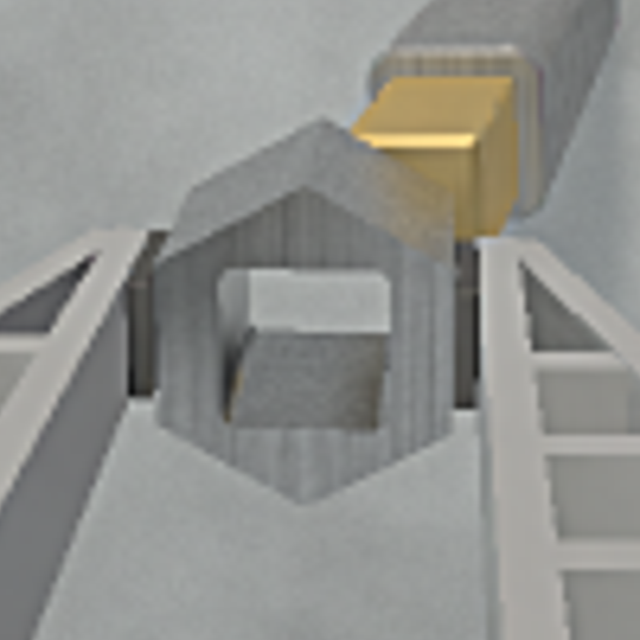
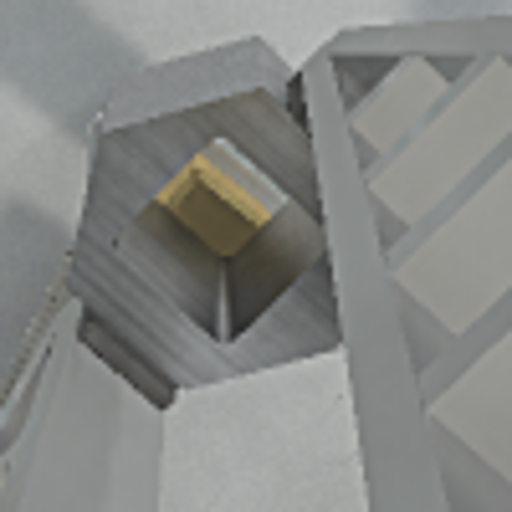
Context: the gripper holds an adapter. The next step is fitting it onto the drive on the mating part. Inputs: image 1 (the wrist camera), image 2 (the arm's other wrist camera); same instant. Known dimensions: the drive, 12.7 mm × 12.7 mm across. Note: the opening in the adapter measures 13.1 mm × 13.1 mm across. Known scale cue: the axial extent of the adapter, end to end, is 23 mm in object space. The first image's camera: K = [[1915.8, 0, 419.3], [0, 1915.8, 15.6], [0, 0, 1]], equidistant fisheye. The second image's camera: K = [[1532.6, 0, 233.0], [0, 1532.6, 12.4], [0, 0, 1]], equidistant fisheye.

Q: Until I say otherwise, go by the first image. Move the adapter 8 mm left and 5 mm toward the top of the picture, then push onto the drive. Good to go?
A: Not yet. That move goes the wrong way. Tilt the adapter's tail end 10 deg left, pivoting on its leading end. Roll it 4 deg counterclockwise, as seen from its tail end. Move the adapter 8 mm right and 5 mm toward the top of the picture. Then slide it straight on.
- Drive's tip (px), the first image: (410, 206)
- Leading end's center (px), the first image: (322, 262)
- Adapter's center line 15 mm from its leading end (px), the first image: (310, 317)
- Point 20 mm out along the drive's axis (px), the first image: (363, 280)
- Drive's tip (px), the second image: (206, 256)
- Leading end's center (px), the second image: (223, 168)
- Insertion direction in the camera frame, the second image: [-0.10, -0.03, 0.99]
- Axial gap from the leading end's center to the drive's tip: 2 mm
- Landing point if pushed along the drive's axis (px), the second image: (221, 165)
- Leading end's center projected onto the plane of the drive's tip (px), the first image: (328, 254)
